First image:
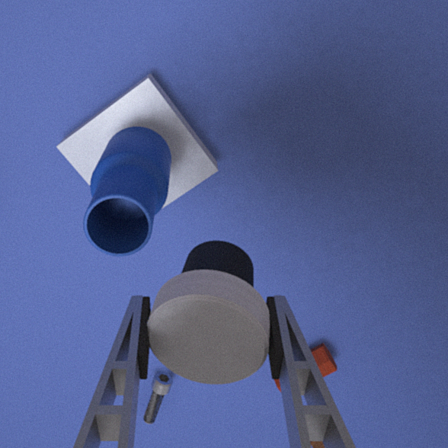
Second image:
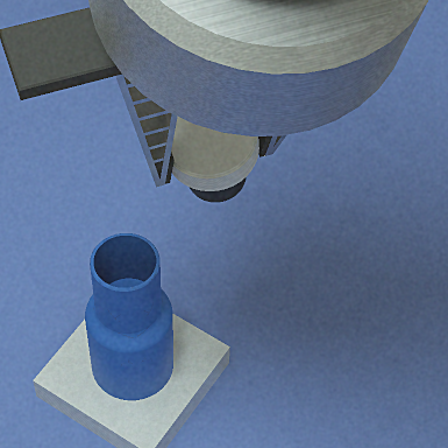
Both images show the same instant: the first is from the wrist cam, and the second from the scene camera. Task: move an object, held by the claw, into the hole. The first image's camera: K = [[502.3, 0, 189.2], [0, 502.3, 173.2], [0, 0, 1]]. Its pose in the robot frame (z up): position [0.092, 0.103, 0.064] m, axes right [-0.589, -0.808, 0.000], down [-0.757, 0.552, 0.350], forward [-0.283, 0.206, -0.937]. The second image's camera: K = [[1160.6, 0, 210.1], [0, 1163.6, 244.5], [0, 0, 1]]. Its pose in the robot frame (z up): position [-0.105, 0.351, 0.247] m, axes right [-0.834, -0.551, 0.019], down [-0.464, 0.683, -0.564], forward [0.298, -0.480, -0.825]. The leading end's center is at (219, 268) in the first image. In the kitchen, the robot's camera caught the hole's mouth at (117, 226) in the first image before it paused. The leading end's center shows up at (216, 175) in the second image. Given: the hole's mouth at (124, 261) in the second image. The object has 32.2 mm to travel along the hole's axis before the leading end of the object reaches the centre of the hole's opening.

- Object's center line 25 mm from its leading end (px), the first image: (208, 330)
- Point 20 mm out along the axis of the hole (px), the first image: (109, 254)
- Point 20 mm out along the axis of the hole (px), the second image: (122, 228)
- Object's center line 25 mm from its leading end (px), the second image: (210, 140)
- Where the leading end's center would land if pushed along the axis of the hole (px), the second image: (214, 229)
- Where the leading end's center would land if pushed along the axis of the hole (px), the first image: (214, 221)

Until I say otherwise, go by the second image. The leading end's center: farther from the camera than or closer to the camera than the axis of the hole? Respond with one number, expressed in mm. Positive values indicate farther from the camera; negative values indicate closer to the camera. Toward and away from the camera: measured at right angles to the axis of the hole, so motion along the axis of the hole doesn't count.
+13.2

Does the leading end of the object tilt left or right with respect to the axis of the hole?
Right

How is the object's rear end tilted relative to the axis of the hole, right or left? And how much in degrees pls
Left, 6°

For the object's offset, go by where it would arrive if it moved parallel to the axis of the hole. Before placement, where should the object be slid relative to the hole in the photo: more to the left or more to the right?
It should be slid more to the left.

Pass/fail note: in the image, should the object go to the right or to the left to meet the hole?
To the left

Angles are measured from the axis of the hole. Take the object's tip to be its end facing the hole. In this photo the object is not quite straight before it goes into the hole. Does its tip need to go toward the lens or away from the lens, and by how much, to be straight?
Toward the lens, 11°

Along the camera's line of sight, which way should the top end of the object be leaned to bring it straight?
Away from the camera
